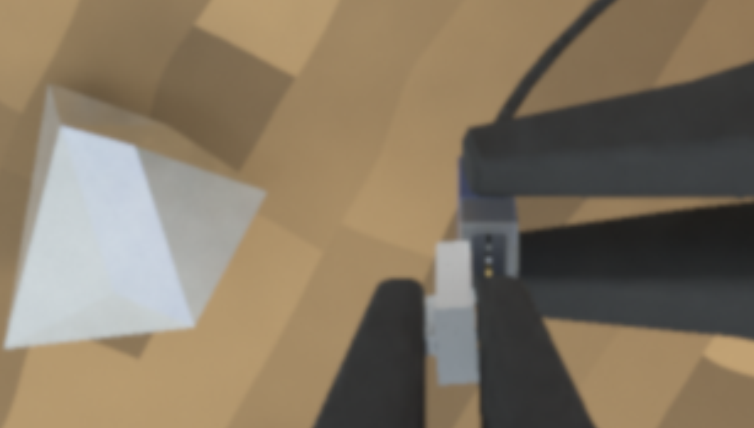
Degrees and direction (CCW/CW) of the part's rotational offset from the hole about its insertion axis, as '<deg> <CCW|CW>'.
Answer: 4 CCW
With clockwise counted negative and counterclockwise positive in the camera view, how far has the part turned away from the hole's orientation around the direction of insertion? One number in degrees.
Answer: +4°
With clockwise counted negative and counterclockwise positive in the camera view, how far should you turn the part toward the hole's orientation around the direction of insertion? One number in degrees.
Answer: -4°
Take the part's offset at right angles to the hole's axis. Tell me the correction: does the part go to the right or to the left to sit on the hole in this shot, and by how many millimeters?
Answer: To the right, 4.8 millimeters
